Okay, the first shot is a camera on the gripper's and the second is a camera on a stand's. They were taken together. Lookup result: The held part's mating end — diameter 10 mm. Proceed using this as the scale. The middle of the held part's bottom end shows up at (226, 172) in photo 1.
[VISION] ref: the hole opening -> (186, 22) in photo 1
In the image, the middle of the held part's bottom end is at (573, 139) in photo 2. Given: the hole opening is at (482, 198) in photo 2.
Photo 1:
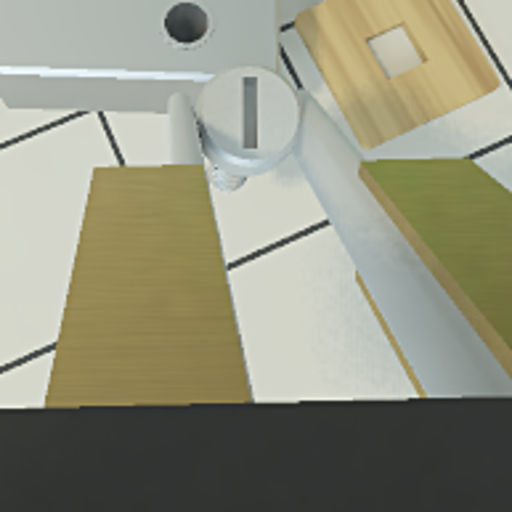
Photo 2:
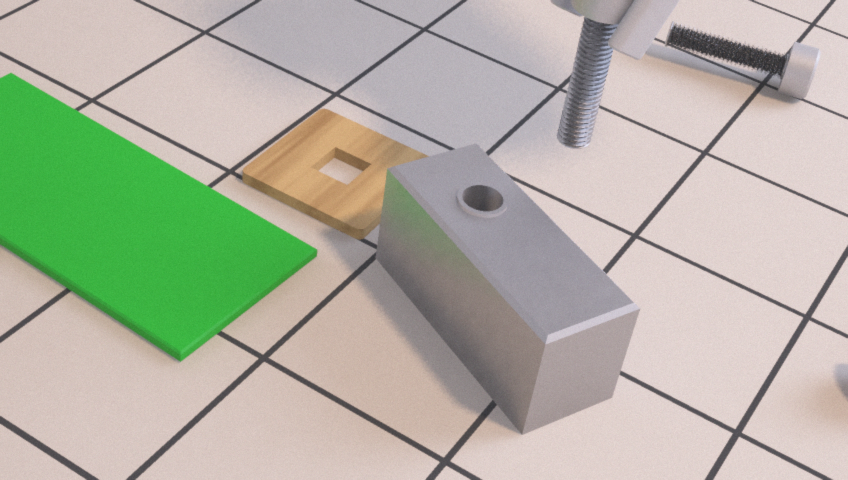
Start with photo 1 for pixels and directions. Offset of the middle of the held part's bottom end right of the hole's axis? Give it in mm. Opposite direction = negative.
16.3
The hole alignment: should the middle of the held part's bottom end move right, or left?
Left
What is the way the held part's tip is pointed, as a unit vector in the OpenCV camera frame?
[0.01, 0.32, 0.95]
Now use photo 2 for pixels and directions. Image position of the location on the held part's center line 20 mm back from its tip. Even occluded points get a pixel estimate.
(587, 81)
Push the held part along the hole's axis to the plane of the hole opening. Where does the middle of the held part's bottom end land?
(572, 143)
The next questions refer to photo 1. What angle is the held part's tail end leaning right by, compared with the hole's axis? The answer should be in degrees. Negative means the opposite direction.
0
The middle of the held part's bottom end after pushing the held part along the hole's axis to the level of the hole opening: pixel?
(226, 173)
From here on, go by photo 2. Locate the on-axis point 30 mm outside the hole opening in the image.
(500, 106)
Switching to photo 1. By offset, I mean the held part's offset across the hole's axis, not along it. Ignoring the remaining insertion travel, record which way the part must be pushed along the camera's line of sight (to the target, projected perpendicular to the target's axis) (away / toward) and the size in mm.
Away, 36.4 mm
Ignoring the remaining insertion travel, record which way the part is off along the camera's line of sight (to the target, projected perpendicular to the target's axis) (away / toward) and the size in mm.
Toward, 36.4 mm
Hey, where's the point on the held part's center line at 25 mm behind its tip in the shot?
(235, 149)
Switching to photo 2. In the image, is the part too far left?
No
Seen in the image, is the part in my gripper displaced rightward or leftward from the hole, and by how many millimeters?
Rightward, 21.0 mm
